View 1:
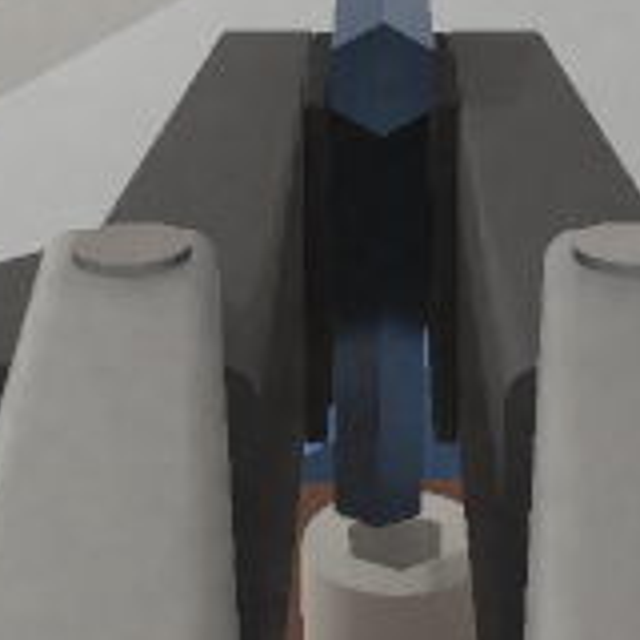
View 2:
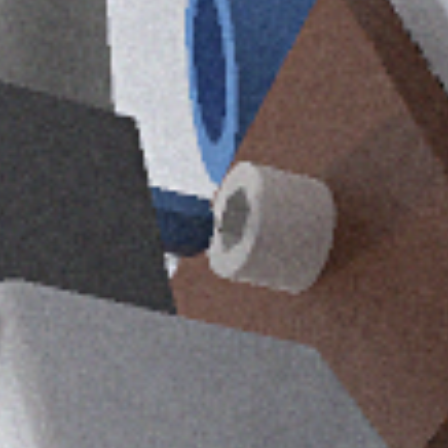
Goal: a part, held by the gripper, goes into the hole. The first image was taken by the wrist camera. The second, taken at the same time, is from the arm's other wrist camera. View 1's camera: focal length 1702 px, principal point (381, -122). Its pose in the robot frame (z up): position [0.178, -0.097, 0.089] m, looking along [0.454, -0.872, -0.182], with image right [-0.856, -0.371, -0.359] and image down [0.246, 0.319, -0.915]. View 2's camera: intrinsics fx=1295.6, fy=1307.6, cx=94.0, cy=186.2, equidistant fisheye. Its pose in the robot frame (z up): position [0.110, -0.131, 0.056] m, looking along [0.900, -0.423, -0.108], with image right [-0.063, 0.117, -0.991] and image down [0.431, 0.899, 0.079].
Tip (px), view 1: (378, 503)
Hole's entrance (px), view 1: (397, 539)
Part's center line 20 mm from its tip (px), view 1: (380, 234)
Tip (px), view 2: (204, 229)
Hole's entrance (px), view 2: (234, 219)
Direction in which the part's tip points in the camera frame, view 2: [0.92, 0.19, 0.35]
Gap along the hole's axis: 3.5 mm
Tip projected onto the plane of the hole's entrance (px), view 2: (230, 235)
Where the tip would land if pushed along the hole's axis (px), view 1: (378, 549)
